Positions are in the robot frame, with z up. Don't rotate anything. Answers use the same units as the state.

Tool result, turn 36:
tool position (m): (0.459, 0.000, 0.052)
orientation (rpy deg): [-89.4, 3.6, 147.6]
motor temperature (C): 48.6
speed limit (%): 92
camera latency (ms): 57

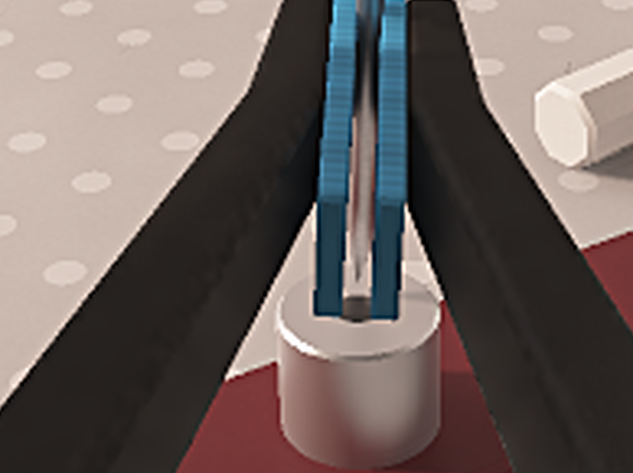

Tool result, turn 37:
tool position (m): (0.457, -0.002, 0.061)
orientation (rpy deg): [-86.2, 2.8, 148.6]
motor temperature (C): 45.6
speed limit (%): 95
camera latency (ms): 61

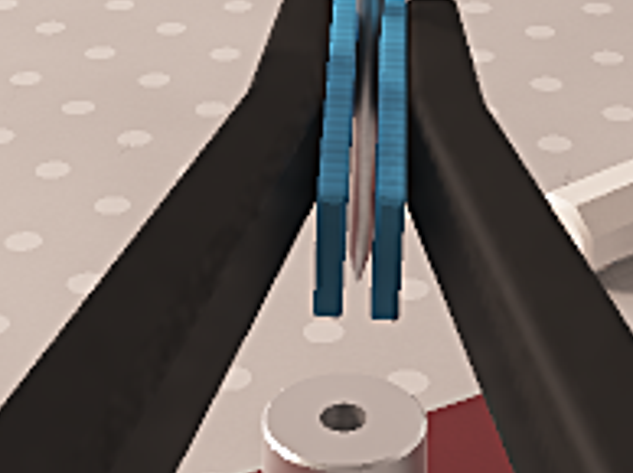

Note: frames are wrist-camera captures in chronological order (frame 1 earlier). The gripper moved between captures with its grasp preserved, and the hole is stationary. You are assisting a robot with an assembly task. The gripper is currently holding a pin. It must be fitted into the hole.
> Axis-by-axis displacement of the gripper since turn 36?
(-0.002, -0.002, 0.009)
